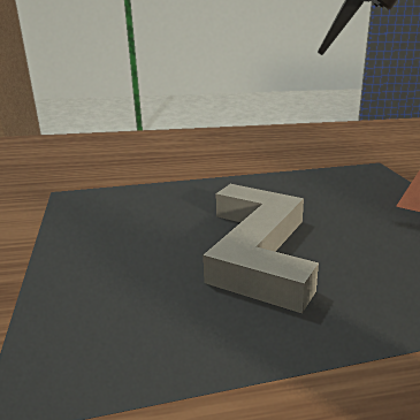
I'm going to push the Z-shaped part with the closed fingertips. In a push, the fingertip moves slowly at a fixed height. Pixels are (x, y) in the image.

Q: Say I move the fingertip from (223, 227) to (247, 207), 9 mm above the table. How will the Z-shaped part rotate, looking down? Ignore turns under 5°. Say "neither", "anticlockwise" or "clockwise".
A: clockwise
